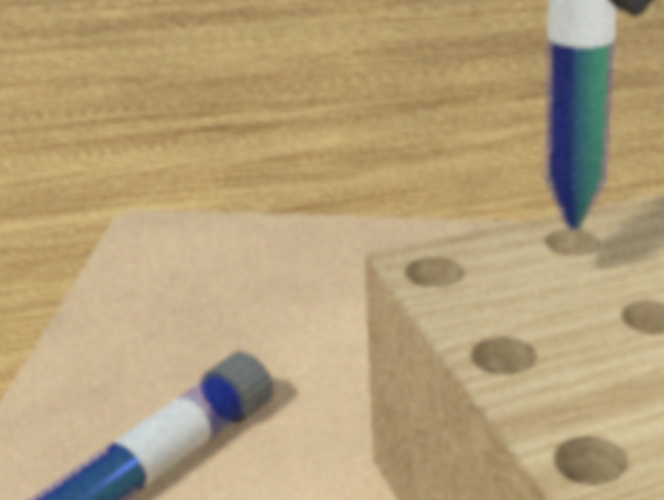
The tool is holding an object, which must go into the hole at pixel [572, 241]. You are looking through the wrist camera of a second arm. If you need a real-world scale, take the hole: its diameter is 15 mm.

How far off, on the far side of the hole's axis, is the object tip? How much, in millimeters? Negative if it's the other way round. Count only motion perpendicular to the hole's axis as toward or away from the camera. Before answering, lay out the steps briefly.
Bottom at (573, 228), hole at (572, 241)
Gap along the axis ≈ 16.4 mm
Pushed straight in, it lands at (569, 286)
Its miss has a component of 44.5 px closer to the camera
Scale that way ≈ 1.97 px/mm
Offset = 44.5 / 1.97 = 22.6 mm
Answer: -22.6
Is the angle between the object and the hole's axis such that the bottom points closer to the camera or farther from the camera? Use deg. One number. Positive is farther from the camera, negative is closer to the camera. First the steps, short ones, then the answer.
If it were straight, the object would be seen about 61° from end-on
It's seen about 63° from end-on
Its upper end leans 63 - 61 = 2° farther from the camera, so its bottom points closer to the camera
Answer: -2
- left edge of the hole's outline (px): (544, 239)
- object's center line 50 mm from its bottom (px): (581, 23)
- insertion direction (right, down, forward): [-0.06, 0.84, 0.53]
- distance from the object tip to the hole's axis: 22.6 mm
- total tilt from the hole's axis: 3 deg
